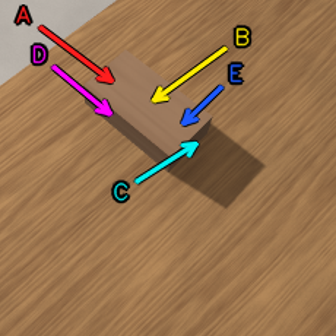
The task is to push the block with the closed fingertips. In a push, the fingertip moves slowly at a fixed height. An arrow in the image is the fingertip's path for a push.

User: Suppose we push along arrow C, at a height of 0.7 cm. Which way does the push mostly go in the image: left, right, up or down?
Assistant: right

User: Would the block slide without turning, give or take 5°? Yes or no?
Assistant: No
